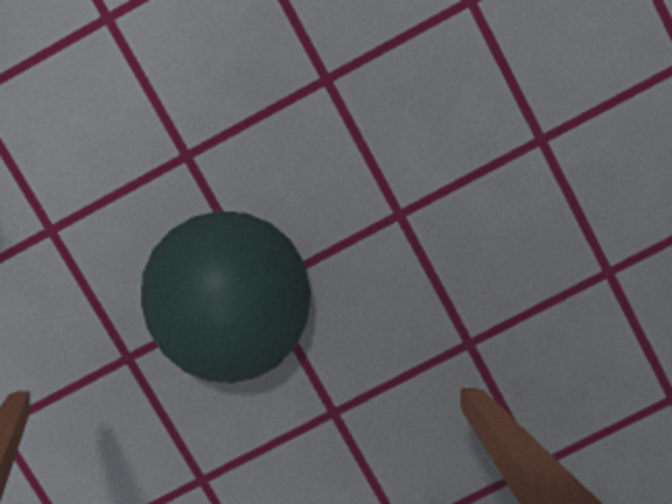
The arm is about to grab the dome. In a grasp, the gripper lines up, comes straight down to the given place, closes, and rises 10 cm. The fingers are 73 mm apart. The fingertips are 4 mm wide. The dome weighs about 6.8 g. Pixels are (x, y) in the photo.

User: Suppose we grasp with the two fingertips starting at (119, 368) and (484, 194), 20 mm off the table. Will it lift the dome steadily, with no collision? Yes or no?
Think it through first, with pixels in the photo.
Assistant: Way in: clear.
Between the pads: nothing. They close 2 mm short of it.
Answer: No
